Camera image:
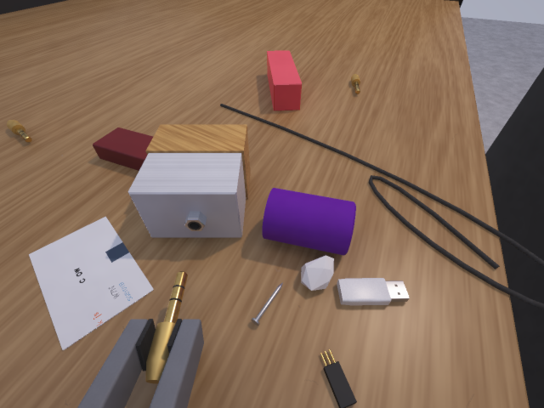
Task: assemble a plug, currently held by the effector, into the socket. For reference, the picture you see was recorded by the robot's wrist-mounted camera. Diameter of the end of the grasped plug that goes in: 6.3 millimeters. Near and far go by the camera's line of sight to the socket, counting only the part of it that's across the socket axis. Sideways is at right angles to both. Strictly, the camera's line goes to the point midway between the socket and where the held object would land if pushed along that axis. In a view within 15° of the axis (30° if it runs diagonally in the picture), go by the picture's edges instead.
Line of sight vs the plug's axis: 61.5°
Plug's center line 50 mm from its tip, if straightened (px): (157, 371)
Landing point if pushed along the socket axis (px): (194, 225)
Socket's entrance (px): (194, 225)
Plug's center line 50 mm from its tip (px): (157, 371)
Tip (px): (182, 273)
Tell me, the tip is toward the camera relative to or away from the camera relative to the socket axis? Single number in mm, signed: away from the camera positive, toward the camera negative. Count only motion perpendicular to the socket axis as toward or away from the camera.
0.0
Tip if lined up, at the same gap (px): (182, 273)
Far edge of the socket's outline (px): (193, 228)
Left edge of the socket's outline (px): (189, 224)
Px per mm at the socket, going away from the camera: 0.9
